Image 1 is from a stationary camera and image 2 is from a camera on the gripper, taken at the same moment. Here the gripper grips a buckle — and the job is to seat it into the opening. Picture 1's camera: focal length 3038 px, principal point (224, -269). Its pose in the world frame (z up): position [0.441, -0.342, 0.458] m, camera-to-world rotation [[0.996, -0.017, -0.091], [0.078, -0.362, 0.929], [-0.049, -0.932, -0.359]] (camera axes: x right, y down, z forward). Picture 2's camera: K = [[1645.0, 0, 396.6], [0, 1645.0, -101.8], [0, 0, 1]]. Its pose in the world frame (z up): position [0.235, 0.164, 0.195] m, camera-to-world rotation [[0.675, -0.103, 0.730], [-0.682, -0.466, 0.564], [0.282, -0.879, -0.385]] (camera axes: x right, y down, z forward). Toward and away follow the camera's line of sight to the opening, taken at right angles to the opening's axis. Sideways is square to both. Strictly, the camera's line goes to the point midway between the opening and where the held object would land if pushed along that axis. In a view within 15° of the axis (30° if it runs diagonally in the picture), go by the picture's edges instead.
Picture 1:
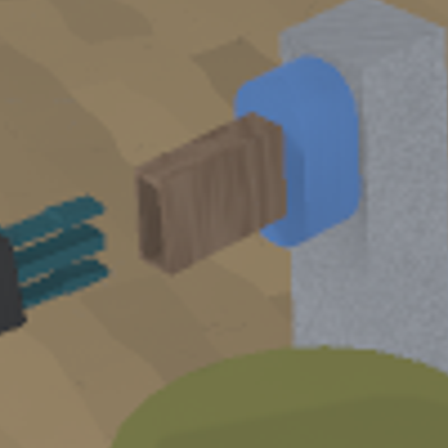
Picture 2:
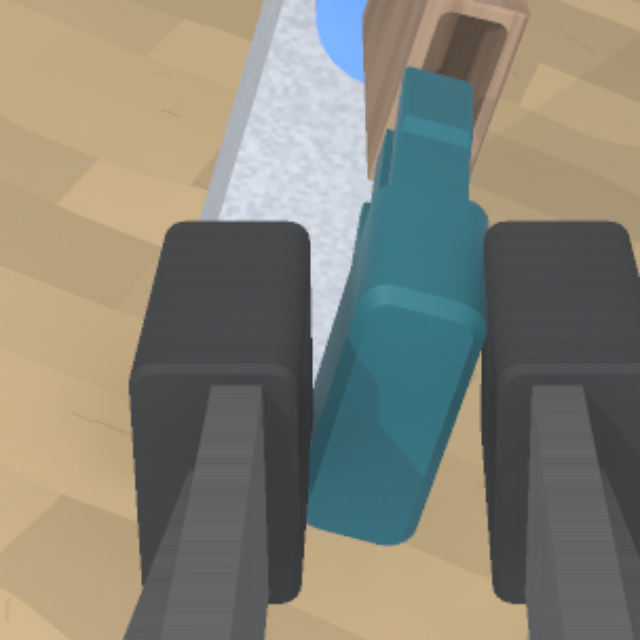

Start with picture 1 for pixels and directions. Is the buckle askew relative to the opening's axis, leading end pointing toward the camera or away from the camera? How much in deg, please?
toward, 5 deg
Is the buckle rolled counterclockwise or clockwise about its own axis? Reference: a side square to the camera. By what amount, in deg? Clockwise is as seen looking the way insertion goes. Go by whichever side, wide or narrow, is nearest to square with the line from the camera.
clockwise, 33 deg
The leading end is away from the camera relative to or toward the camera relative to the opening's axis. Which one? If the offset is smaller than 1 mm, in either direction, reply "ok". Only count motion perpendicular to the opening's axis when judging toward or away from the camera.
away
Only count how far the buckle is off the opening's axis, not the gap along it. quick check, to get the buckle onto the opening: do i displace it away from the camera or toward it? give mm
toward the camera, 3.1 mm
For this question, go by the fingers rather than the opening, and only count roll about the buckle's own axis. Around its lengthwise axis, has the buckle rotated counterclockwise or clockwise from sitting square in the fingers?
clockwise
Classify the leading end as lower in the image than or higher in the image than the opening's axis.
higher
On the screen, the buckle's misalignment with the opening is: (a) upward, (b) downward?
(a) upward
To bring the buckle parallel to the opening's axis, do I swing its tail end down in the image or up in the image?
down
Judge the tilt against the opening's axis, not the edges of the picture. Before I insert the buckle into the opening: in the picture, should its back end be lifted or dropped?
Dropped
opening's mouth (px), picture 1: (150, 223)
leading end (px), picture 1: (98, 235)
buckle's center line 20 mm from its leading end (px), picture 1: (22, 265)
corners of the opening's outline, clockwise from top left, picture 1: (137, 177), (159, 188), (164, 268), (142, 256)
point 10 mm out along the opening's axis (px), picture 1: (116, 240)
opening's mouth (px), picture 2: (447, 100)
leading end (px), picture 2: (415, 151)
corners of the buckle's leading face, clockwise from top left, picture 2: (406, 65), (474, 83), (424, 235), (358, 217)
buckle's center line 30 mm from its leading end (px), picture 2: (395, 346)
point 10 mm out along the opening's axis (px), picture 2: (453, 154)
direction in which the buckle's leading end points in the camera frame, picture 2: [0.06, -0.38, 0.92]
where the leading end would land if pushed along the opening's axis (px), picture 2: (410, 89)
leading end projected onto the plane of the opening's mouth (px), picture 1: (138, 215)
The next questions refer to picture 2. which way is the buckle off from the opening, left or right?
left
